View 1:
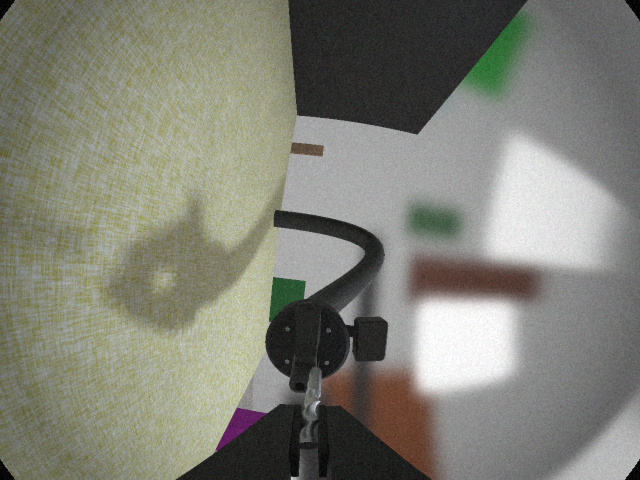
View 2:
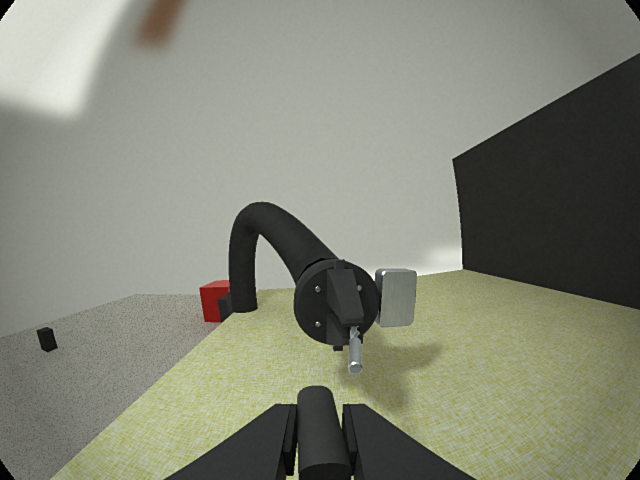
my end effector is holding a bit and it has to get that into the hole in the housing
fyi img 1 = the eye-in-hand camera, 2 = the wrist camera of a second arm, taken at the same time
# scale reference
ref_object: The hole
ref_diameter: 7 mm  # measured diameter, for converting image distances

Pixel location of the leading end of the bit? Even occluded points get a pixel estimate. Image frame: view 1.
(315, 371)
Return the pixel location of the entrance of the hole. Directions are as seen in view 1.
(299, 386)
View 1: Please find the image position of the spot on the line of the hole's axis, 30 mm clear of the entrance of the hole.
(297, 415)
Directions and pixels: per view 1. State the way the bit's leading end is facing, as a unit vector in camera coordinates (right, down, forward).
[0.02, 0.22, 0.97]
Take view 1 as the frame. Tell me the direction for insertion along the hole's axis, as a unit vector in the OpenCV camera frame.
[-0.02, 0.00, 1.00]
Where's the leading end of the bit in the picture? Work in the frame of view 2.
(355, 368)
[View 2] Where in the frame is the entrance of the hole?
(314, 403)
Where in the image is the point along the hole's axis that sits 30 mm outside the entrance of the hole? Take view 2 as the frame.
(310, 369)
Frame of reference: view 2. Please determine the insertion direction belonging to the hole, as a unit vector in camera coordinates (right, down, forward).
[0.09, 0.00, -1.00]
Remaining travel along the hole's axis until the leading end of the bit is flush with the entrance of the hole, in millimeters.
11.3 mm
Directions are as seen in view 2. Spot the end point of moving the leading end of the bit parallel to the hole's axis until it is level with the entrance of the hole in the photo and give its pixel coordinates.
(361, 381)
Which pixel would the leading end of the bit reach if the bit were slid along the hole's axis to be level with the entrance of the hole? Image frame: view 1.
(315, 363)
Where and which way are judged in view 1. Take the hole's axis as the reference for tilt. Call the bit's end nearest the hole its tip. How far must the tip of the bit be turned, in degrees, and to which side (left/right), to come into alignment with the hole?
3 degrees, left
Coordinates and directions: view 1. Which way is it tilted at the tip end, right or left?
right
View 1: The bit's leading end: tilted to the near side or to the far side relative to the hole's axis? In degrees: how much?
far side, 12°
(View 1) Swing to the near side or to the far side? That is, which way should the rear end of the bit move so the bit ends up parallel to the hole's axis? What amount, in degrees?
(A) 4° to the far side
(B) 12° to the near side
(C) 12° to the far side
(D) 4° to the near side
C
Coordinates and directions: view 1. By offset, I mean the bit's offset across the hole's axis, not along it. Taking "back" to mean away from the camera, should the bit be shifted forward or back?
back
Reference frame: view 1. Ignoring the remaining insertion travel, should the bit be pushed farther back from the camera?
Yes.
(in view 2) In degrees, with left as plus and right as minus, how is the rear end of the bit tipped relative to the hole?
-12°
